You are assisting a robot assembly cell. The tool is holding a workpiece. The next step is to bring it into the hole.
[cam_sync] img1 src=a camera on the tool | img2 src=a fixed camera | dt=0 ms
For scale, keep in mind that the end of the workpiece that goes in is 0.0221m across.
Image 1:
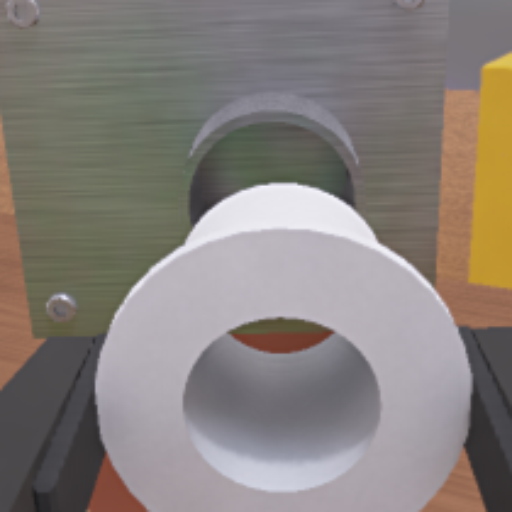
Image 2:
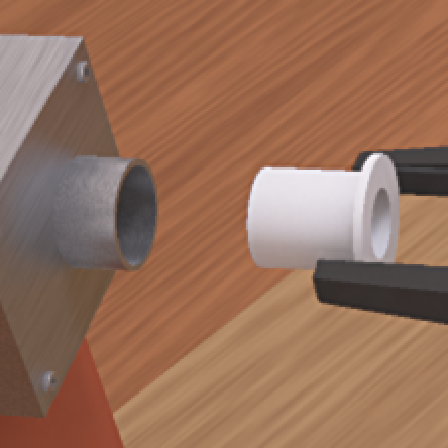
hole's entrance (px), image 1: [271, 205]
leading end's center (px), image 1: [280, 286]
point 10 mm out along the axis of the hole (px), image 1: [270, 228]
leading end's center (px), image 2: [264, 217]
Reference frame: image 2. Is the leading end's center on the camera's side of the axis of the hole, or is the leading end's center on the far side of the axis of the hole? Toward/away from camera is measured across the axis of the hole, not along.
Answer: far side
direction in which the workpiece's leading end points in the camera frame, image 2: [-0.98, -0.04, 0.19]
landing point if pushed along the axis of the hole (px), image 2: [138, 212]
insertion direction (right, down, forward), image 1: [0.06, -0.41, 0.91]
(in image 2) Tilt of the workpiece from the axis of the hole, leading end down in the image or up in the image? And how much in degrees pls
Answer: 0°
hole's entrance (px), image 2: [136, 215]
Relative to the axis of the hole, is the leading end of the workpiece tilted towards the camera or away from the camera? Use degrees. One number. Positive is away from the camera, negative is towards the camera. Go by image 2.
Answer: 0
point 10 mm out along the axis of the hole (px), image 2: [179, 217]
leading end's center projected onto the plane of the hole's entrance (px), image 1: [280, 206]
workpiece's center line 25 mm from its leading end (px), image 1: [281, 398]
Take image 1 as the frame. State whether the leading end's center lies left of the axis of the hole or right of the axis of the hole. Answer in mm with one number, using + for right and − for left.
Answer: +1.2
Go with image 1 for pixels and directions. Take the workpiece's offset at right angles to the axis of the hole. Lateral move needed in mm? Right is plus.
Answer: -1.2 mm
